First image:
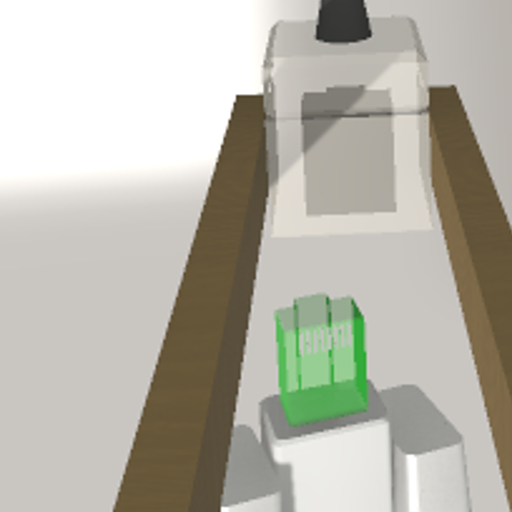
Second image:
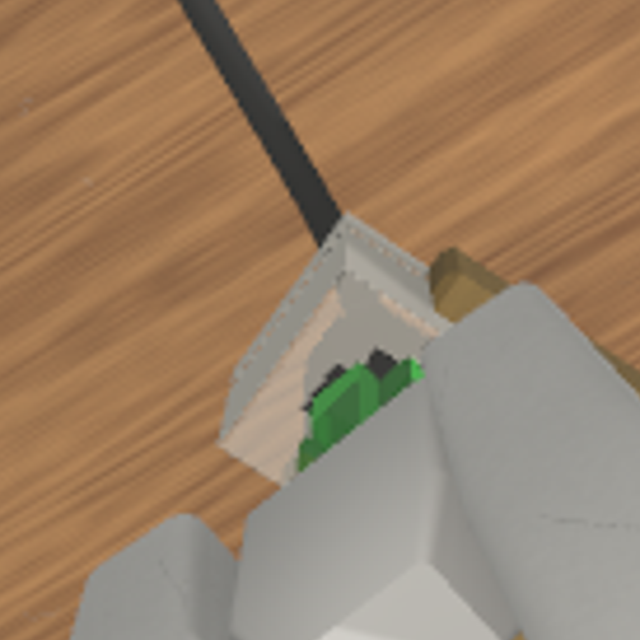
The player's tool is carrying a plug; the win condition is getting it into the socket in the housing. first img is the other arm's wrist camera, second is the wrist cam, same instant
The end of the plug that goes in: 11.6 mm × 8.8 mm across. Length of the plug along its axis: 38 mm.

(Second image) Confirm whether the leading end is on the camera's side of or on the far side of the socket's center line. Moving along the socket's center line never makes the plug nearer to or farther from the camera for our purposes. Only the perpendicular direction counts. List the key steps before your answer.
The second image: leading end at (380, 428), socket at (370, 419)
The first image: leading end at (319, 312), socket at (350, 202)
Let g be the gap along the axis, d the offset away from the second image's camera, and s the offset to the right in the second image
s ≈ 0.8 mm
In the second image it looks 0.7 mm out along the axis: 0.35 g + 0.94 d - 0.01 s = 0.7
In the first image it looks 15.2 mm out along the axis: 0.91 g + 0.24 d + 0.33 s = 15.2
Solving: g = 18.0 mm, d = -5.9 mm
Answer: camera's side

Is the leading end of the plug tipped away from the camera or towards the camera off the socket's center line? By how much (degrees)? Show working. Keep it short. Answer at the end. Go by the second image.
If it were straight, the plug would be seen about 21° from end-on
It's seen about 21° from end-on
Its rear end leans 21 - 21 = 0°
Answer: 0 degrees

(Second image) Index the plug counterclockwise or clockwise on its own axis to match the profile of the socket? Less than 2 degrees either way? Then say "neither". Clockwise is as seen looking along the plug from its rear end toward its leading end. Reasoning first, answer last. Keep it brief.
Across its leading end, its midline runs from (325, 471) to (436, 384)
Matched to the socket, that would run from (339, 483) to (422, 372)
So it's rolled about 15° clockwise
Answer: counterclockwise
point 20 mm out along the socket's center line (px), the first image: (356, 335)
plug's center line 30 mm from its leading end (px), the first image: (328, 498)
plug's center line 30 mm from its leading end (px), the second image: (387, 597)
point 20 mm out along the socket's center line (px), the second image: (372, 507)
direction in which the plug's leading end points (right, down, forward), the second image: [-0.03, -0.27, 0.96]
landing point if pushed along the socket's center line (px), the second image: (377, 358)
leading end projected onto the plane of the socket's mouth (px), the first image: (313, 196)
